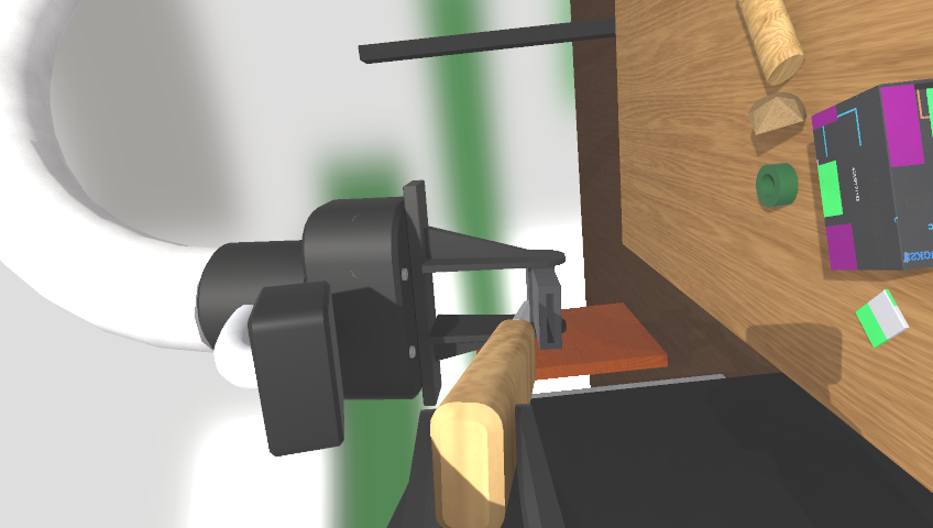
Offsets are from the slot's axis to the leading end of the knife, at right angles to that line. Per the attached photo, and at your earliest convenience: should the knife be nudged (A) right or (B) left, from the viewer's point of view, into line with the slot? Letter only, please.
A
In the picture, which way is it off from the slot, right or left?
left
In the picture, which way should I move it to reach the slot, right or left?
right
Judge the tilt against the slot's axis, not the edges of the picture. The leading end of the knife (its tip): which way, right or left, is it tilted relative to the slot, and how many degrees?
Right, 5°
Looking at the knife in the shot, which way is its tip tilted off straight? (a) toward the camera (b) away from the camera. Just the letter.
b
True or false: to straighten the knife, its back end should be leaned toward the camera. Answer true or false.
false
